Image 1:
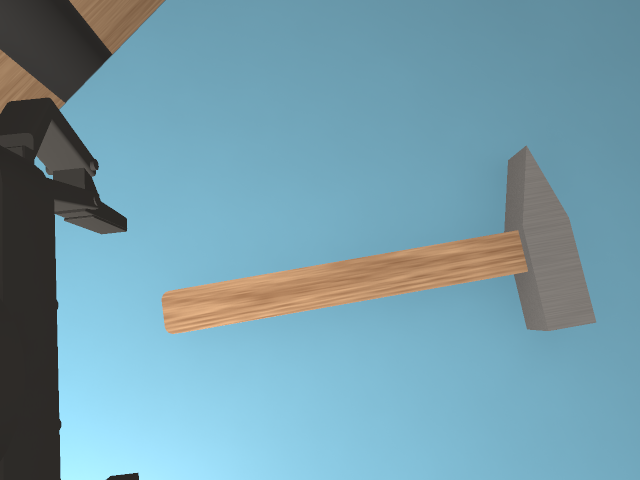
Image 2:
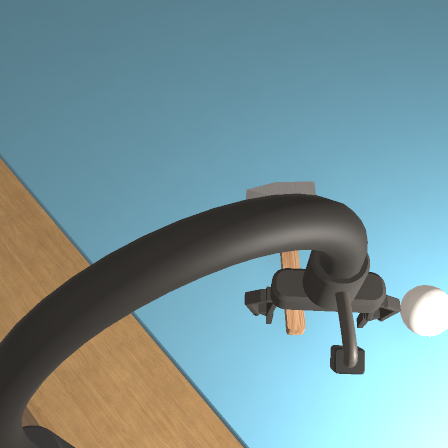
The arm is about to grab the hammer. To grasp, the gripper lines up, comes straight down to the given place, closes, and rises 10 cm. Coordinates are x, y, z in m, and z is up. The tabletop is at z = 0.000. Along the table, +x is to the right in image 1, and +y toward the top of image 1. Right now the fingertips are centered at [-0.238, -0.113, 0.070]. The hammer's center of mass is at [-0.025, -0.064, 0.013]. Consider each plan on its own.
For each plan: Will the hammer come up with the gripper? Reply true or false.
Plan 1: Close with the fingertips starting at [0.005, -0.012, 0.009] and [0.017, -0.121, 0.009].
false
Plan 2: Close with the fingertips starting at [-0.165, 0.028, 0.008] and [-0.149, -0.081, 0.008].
false
